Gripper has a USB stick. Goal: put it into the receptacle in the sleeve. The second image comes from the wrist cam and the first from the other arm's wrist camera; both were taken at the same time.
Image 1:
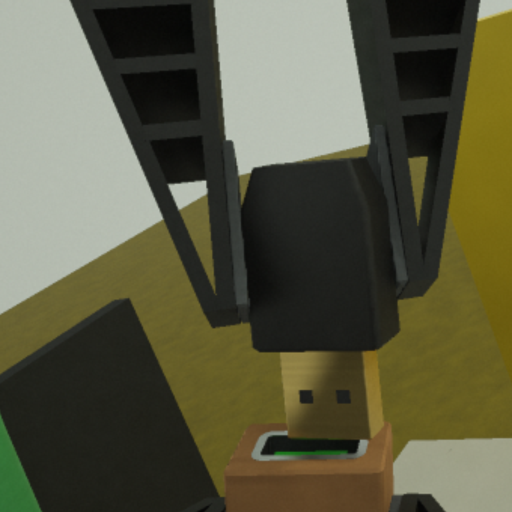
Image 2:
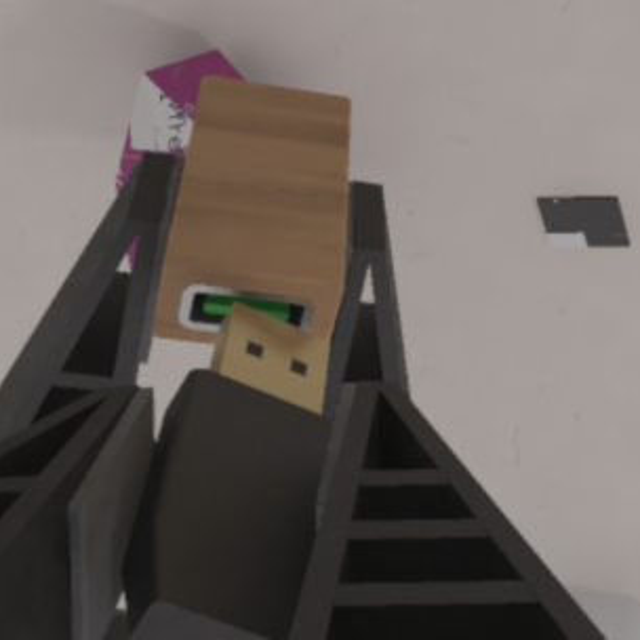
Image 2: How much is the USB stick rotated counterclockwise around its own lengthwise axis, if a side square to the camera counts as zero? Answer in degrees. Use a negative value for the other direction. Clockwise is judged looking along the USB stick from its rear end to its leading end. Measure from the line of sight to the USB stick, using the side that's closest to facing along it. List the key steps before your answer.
Across its leading end, its midline runs from (226, 313) to (322, 353)
Square to the camera, that would run from (222, 325) to (327, 341)
So it's rolled about 18° clockwise
Final answer: -18
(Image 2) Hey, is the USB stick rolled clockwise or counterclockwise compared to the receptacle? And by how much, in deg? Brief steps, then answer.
Across its leading end, its midline runs from (226, 313) to (322, 353)
Matched to the receptacle, that would run from (222, 324) to (327, 343)
So it's rolled about 15° clockwise
Final answer: Clockwise, 15 degrees
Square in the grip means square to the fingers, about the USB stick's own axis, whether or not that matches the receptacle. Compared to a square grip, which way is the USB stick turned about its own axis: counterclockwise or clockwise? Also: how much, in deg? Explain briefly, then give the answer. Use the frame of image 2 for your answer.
Across its leading end, its midline runs from (226, 313) to (322, 353)
Square in the fingers, that would run from (222, 334) to (327, 332)
So it's rolled about 30° clockwise
Final answer: Clockwise, 30 degrees
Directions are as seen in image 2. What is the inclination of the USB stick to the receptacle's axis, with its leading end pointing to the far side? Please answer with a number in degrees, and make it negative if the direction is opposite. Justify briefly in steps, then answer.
If it were straight, the USB stick would be seen about 51° from end-on
It's seen about 44° from end-on
Its rear end leans 51 - 44 = 7° to the near side, so its leading end points to the far side
Final answer: 7
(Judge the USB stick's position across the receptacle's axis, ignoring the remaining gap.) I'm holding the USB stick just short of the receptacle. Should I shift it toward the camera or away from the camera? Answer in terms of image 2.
I should shift it toward the camera.
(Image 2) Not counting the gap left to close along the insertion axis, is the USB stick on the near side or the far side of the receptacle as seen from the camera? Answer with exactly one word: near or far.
far
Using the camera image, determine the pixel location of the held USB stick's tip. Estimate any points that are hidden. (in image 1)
(336, 433)
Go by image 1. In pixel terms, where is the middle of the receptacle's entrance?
(311, 444)
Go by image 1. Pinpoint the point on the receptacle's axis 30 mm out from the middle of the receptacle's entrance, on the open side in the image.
(300, 225)
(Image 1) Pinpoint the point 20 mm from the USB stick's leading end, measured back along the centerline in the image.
(321, 282)
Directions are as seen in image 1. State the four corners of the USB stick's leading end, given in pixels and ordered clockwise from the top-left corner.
(287, 439), (303, 425), (384, 427), (371, 441)
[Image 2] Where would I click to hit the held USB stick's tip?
(275, 333)
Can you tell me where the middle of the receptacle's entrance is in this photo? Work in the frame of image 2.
(246, 313)
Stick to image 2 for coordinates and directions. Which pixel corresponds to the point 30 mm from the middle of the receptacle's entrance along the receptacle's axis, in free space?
(213, 581)
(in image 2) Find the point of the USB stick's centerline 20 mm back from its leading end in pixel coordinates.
(246, 485)
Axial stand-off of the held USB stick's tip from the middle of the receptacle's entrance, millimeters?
1.9 mm
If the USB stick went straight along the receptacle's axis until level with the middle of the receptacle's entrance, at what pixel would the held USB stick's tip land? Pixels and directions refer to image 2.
(276, 319)
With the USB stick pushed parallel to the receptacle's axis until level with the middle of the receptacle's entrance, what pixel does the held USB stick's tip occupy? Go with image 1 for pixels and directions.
(336, 446)
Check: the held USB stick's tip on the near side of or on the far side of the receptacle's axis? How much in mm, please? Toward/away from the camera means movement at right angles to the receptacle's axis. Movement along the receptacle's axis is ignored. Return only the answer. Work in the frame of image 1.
Near side, 1.2 mm
